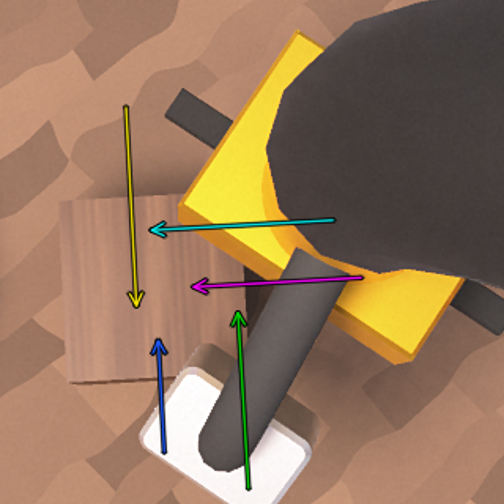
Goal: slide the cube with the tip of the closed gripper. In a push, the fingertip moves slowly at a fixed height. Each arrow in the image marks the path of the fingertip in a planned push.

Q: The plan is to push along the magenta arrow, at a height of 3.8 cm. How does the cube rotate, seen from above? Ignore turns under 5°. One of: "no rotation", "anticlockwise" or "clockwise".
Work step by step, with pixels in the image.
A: The push goes from (361, 277) to (193, 287).
In the image, it goes mostly left.
The center of mass is at (155, 293).
The push's line passes through the center of mass.
Pushing left, through the center of mass, slides it with almost no turn.
Answer: no rotation
